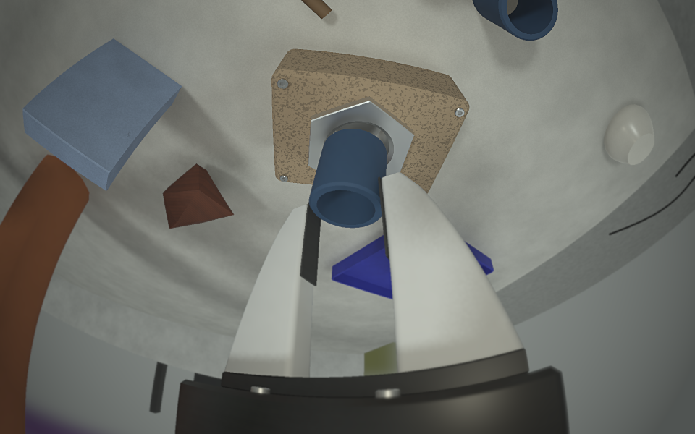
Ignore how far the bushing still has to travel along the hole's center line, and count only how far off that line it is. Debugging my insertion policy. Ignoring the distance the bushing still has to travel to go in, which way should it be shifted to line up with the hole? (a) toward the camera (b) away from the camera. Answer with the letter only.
b
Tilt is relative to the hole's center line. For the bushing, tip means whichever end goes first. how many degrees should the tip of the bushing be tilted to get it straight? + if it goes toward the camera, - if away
-3.6°
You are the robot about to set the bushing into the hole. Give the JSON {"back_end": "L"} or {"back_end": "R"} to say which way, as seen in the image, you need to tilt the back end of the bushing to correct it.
{"back_end": "R"}
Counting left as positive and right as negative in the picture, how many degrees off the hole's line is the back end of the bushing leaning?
6.0°
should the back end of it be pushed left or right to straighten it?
right
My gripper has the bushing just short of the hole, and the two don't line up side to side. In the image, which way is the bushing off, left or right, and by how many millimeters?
Left, 1.8 mm
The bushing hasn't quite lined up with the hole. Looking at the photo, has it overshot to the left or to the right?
It has overshot to the left.
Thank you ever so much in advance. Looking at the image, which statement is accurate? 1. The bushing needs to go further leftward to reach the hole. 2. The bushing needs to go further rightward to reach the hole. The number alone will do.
2
